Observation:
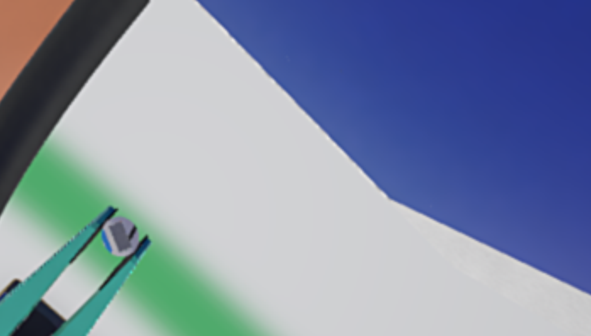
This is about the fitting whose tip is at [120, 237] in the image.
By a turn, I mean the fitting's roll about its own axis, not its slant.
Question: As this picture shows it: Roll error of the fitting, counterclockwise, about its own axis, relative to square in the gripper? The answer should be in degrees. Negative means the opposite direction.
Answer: -26
